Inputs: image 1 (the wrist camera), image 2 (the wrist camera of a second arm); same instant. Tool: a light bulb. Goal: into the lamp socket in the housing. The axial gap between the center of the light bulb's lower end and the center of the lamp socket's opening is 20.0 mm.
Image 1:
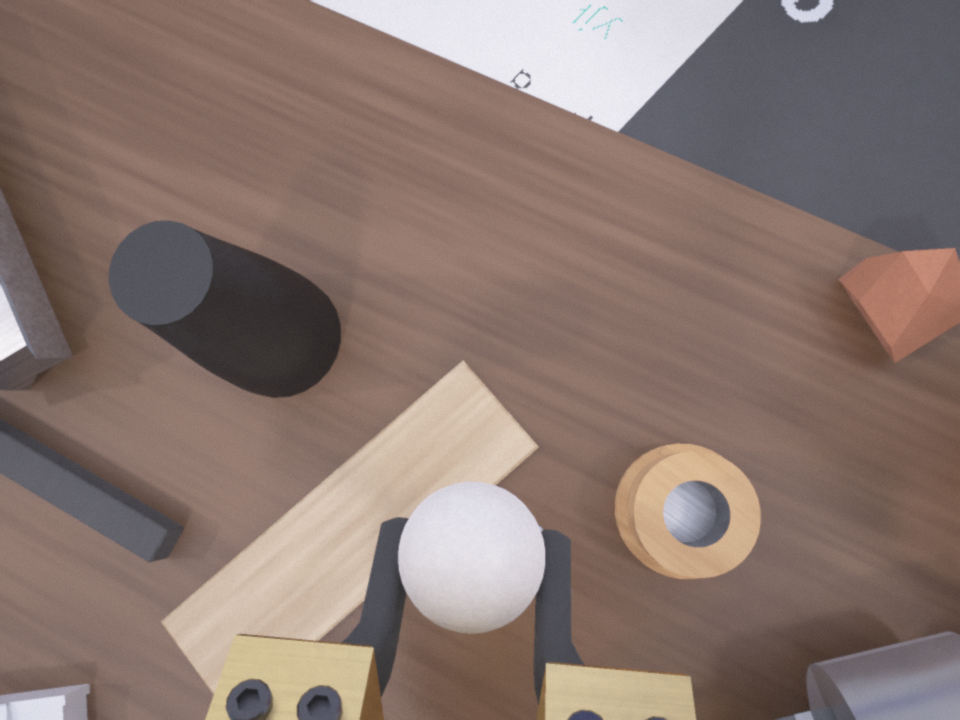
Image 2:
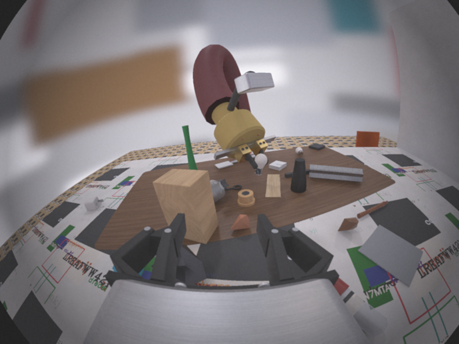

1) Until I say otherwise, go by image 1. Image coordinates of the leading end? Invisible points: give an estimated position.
(522, 554)
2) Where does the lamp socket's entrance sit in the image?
(696, 513)
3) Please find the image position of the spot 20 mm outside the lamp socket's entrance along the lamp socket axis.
(721, 520)
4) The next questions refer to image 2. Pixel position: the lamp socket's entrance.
(245, 193)
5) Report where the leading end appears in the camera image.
(257, 174)
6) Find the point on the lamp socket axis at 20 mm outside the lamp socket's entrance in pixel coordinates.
(244, 182)
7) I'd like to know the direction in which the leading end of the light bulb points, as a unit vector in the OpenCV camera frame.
[-0.17, 0.94, 0.30]
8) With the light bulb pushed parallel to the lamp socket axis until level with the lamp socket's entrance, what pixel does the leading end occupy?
(258, 184)
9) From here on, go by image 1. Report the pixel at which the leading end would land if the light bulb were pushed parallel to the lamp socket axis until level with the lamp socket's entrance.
(523, 543)
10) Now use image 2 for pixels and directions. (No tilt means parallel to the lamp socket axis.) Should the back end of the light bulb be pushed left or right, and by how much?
Left, 15°
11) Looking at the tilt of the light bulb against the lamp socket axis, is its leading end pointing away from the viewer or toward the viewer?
toward
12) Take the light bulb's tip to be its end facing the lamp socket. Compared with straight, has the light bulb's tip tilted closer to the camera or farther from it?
Closer to the camera.
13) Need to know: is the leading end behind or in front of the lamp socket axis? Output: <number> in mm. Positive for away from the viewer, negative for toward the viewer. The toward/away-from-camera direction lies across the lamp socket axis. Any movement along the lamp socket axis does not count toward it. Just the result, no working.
27
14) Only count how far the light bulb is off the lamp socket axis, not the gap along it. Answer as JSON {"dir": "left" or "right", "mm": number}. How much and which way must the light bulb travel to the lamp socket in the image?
{"dir": "left", "mm": 22}
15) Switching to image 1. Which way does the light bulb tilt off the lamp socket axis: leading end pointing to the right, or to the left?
right
